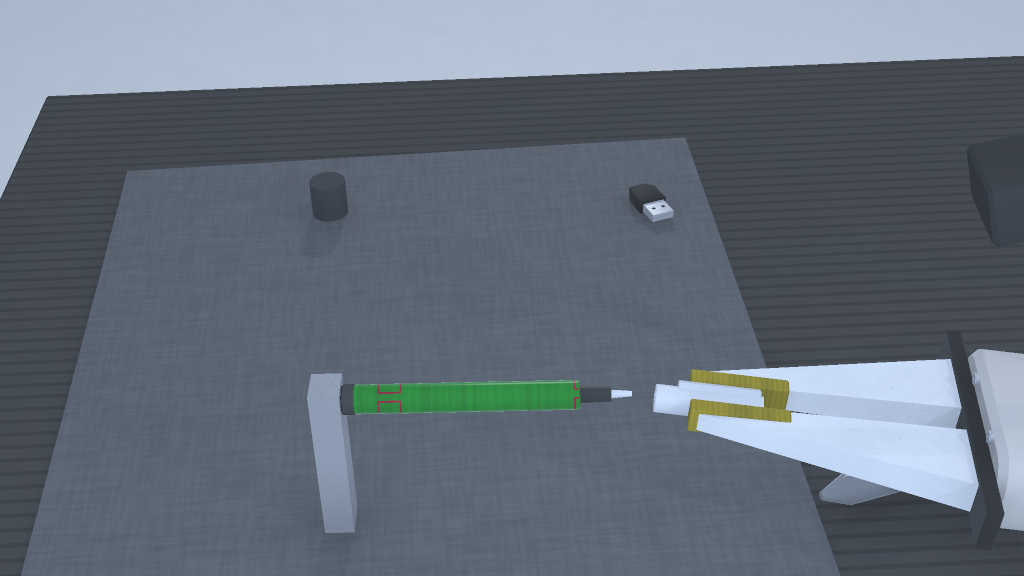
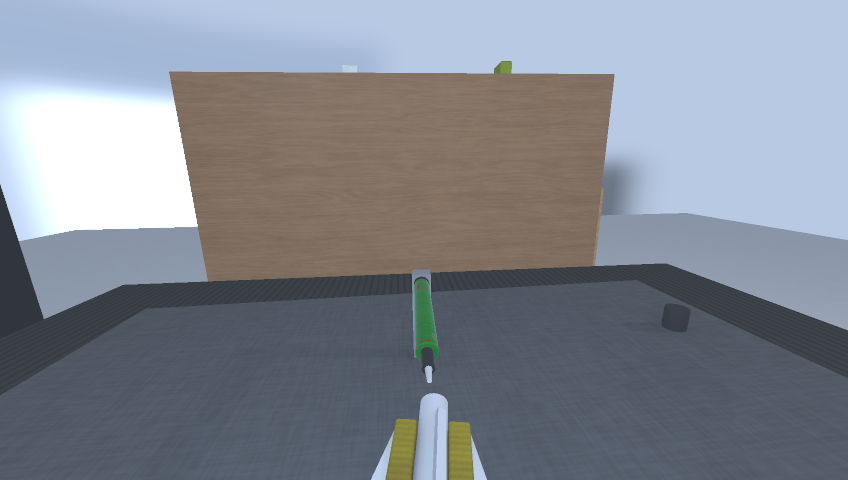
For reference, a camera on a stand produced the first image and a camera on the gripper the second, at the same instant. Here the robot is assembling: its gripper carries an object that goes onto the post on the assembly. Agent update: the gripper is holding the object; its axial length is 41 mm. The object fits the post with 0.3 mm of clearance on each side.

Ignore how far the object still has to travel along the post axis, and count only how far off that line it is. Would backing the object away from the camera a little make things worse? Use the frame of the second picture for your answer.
Yes
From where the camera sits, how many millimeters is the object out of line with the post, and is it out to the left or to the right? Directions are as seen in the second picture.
1.1 mm, to the right
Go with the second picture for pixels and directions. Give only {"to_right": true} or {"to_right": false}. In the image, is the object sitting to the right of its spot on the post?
{"to_right": true}
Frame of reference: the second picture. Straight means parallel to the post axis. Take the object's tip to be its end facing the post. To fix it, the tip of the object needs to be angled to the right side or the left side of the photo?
It needs to be angled to the left side.
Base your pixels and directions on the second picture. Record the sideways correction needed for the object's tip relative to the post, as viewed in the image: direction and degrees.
Left, 7°
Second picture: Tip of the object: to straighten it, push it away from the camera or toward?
Away
